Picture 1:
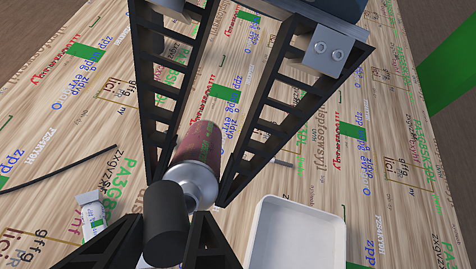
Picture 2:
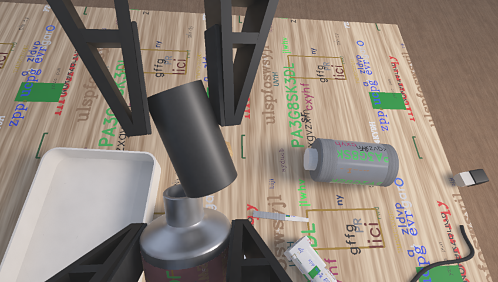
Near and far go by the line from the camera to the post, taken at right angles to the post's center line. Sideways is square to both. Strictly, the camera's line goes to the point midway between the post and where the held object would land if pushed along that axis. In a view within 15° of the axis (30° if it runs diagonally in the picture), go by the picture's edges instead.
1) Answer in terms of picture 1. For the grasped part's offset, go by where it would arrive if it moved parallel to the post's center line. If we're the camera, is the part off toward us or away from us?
toward us
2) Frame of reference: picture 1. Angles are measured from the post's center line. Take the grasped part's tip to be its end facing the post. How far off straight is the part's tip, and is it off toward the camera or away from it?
1.9°, toward the camera
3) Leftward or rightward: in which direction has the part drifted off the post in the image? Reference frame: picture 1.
Leftward
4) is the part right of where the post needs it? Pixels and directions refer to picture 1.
no
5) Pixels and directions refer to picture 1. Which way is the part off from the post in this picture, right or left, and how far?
Left, 9.7 mm
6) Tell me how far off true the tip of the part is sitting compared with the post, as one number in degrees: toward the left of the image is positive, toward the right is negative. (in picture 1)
17.4°
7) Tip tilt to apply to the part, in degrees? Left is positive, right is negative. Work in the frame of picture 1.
-17.4°
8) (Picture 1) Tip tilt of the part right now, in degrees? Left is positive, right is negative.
+17.4°
